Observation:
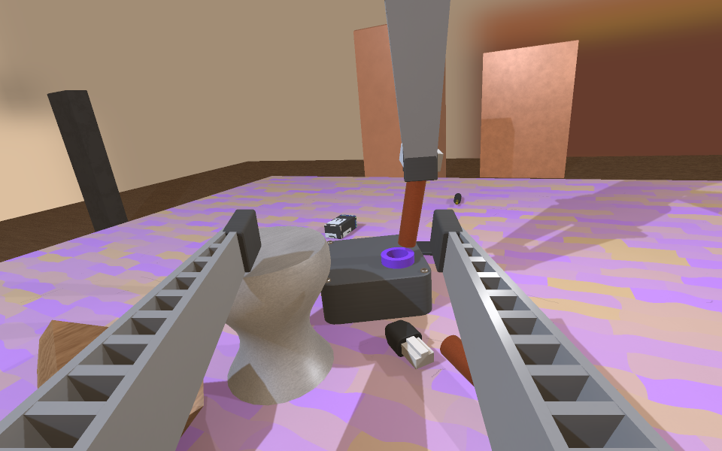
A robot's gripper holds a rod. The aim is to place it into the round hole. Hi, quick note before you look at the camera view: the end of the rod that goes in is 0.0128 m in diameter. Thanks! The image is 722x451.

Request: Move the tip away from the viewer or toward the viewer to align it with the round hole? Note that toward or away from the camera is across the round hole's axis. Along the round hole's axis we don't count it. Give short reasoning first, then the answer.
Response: Tip at [406, 243], round hole at [397, 253]
Gap along the axis ≈ 5.4 mm
Pushed straight in, it lands at [407, 250]
Its miss has a component of 2.7 px away from the viewer
Scale that way ≈ 0.56 px/mm
Offset = 2.7 / 0.56 = 4.8 mm
So: Toward
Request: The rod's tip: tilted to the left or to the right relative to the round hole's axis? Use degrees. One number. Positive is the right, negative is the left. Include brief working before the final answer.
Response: Tip at [406, 243]
30 mm back along its center line: [412, 204]
If it were straight, that would be at [405, 203]
The difference has a component of 7.6 px to the right
At about 1.47 px/mm, that's 7.6 / 1.47 = 5.2 mm
Its top leans asin(5.2 / 30) = 10° that way, so its tip points to the left
So: -10
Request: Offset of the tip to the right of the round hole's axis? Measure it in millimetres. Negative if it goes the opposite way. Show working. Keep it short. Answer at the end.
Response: Tip at [406, 243], round hole at [397, 253]
Gap along the axis ≈ 5.4 mm
Pushed straight in, it lands at [407, 250]
Its miss has a component of 9.8 px to the right
Scale that way ≈ 1.4 px/mm
Offset = 9.8 / 1.4 = 7.0 mm
So: 7.0
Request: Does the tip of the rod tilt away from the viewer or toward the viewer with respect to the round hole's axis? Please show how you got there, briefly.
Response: If it were straight, the rod would be seen about 68° from end-on
It's seen about 64° from end-on
Its top leans 68 - 64 = 4° toward the viewer, so its tip points away from the viewer
So: Away
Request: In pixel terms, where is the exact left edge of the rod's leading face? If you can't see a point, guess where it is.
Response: [397, 242]
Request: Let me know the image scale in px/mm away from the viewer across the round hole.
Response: 0.6
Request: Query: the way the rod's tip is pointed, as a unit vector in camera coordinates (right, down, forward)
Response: [-0.08, 0.91, 0.41]
